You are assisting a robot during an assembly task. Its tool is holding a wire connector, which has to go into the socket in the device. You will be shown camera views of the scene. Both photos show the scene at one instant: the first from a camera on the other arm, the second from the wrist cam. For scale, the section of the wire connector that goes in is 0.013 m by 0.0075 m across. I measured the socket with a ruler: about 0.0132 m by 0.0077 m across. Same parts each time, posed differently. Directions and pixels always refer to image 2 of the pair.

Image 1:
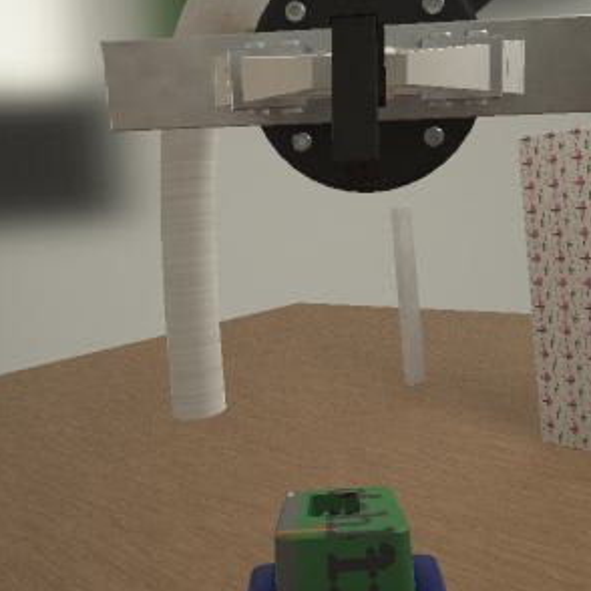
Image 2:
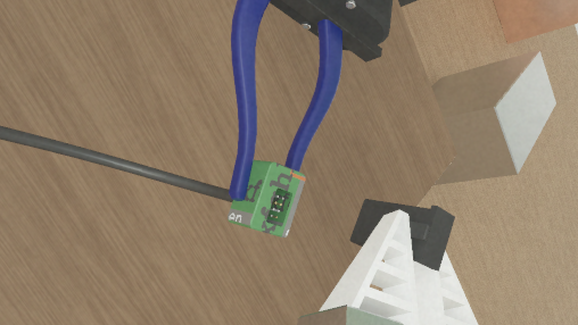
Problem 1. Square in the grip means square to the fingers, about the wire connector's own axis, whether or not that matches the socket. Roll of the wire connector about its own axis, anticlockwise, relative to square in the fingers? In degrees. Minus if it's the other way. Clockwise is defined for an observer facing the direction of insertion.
0
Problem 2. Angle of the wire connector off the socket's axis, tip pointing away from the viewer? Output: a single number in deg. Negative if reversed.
3
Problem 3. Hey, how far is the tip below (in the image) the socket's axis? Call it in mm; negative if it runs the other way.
-0.8
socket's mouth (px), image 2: (279, 207)
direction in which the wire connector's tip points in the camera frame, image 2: [-0.70, -0.03, 0.71]
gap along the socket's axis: 51.8 mm

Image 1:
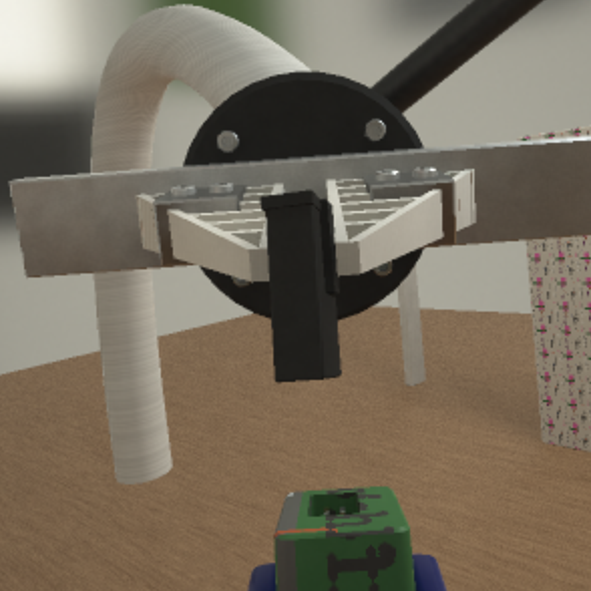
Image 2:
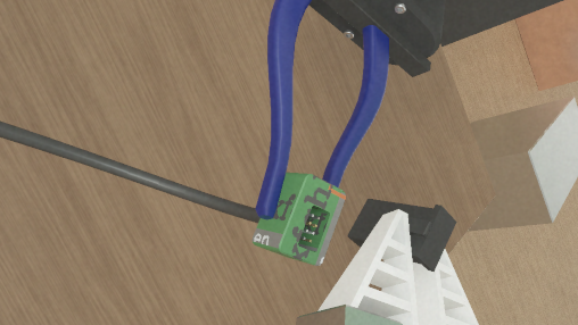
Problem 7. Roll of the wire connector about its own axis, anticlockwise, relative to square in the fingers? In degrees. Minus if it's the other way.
-12
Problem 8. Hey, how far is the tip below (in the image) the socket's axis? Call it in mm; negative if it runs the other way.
-4.3
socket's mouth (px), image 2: (314, 228)
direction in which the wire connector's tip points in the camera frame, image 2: [-0.70, -0.03, 0.71]
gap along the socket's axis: 18.7 mm
